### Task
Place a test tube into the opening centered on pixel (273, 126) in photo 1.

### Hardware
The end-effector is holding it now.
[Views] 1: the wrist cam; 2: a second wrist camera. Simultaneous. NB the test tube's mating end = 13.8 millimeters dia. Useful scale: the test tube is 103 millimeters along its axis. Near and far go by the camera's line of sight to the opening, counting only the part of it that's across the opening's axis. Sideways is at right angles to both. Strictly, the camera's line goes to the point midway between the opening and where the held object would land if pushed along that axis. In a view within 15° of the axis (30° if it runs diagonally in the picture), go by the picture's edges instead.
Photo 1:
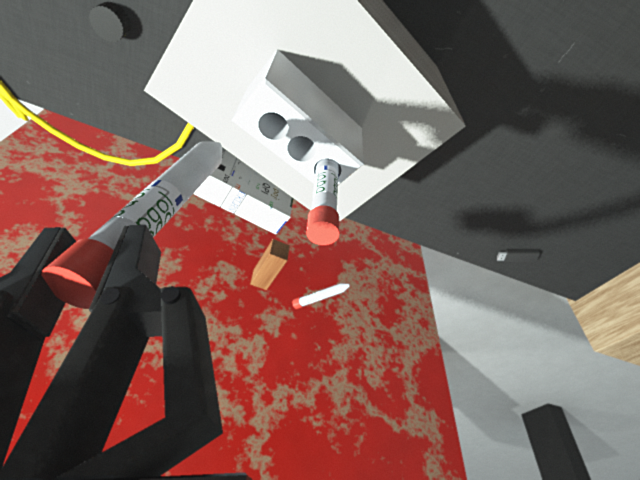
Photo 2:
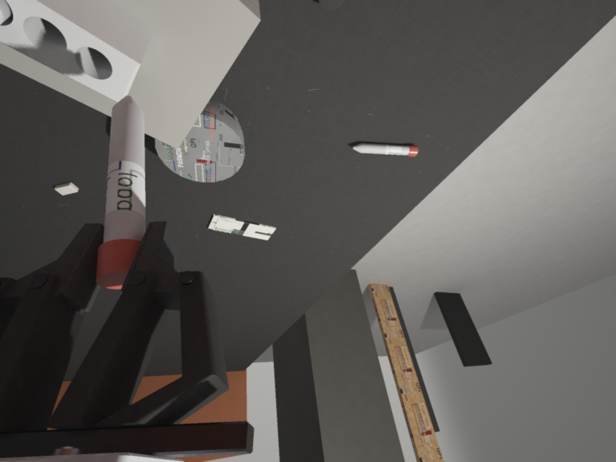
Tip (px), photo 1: (218, 145)
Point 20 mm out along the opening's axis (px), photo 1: (267, 144)
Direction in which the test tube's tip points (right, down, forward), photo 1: [0.19, -0.60, 0.78]
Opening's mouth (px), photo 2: (94, 63)
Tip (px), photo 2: (128, 98)
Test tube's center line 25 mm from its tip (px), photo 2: (127, 131)
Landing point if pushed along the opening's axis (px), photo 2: (140, 70)
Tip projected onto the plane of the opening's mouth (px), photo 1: (232, 117)
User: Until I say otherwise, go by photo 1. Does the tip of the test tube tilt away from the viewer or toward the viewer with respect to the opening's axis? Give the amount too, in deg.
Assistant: 3 degrees away
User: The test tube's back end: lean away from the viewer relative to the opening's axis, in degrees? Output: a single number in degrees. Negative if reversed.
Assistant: -3
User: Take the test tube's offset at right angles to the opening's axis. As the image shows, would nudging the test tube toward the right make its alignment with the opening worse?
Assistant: No
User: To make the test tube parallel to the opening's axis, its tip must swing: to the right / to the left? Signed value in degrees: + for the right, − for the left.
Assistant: -10
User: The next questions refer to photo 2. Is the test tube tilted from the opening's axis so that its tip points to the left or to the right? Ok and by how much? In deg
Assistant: 10 degrees left
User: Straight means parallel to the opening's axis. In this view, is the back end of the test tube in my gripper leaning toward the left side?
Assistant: No
